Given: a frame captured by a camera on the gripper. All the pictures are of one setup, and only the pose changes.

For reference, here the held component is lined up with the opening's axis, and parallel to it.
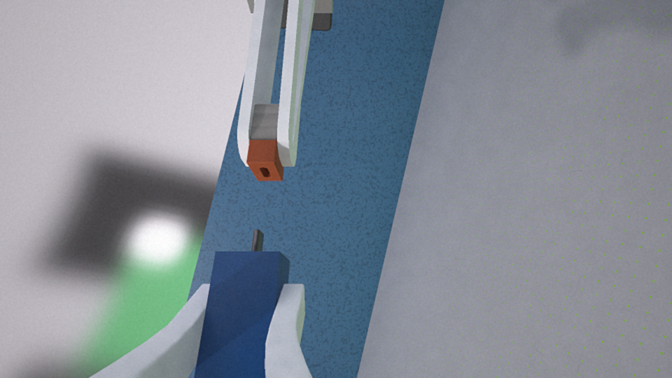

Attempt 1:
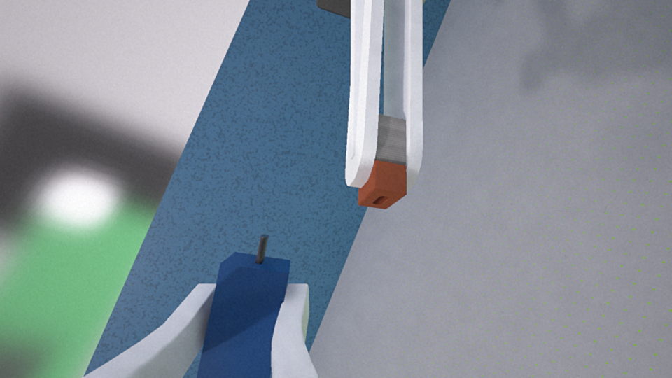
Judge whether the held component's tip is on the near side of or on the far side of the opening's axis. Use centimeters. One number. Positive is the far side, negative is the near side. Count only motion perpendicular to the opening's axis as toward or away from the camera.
+0.87
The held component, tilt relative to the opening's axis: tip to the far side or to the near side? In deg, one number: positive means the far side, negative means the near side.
-16
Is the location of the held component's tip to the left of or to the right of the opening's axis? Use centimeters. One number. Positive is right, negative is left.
-3.15

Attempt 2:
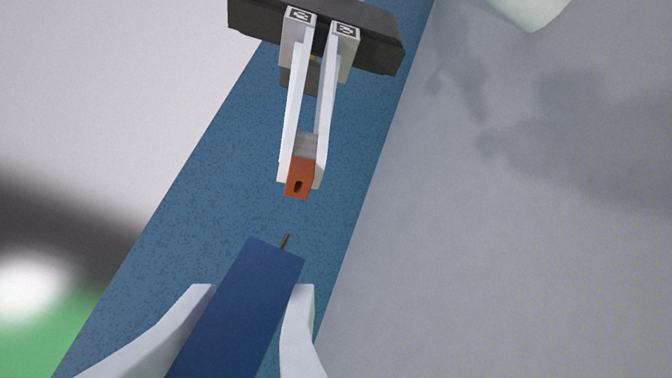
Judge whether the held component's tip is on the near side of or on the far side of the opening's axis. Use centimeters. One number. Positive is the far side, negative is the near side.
-0.01
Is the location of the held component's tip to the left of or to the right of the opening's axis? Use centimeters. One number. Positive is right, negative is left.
-0.13

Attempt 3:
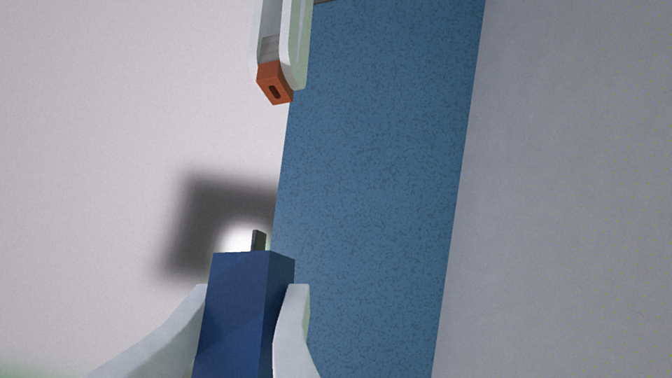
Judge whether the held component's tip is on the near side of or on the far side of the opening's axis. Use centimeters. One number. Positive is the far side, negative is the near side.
-0.02
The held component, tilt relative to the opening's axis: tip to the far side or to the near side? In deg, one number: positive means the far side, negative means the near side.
0
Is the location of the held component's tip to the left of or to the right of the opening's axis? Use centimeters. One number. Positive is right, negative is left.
+0.01

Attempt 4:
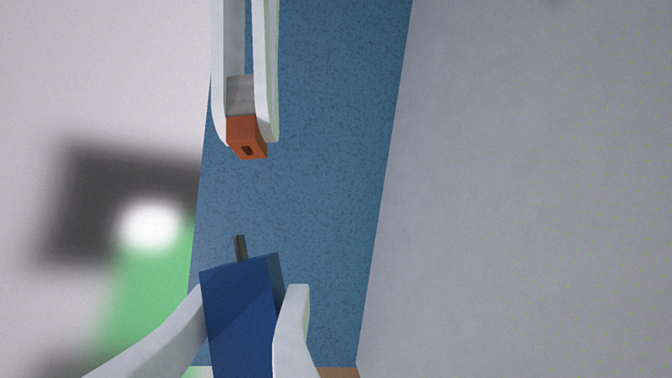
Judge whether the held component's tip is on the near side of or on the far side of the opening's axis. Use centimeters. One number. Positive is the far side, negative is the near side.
+0.11
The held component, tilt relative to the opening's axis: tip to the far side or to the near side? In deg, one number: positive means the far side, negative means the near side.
-5
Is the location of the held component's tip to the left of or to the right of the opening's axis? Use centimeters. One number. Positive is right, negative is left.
-0.29
